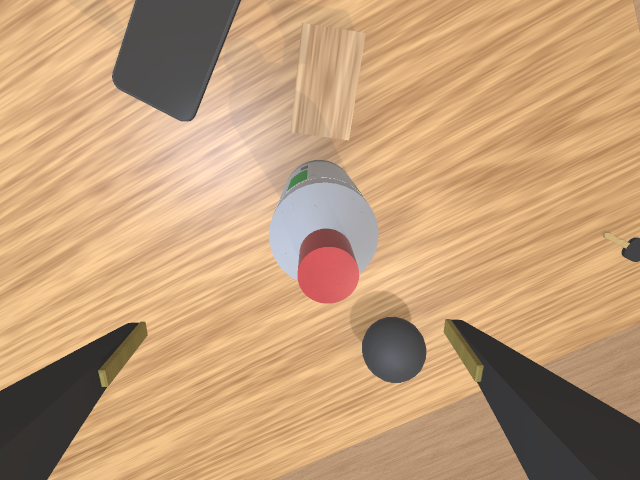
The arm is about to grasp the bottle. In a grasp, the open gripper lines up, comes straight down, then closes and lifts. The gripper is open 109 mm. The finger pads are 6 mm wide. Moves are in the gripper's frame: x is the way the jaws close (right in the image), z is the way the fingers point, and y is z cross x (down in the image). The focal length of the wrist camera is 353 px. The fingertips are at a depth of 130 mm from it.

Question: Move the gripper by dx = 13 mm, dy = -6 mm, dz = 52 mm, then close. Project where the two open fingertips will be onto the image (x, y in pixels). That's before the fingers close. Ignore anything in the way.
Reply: (217, 260) and (434, 259)

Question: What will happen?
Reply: It's held firmly, and lifts cleanly.

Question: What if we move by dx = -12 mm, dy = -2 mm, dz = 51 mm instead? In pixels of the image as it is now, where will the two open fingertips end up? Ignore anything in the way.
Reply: (167, 268) and (385, 266)

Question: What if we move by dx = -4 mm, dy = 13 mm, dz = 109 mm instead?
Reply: (215, 254) and (377, 253)

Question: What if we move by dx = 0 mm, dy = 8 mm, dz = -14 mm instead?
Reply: (133, 372) and (455, 368)

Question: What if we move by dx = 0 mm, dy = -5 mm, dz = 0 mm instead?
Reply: (145, 314) and (445, 312)
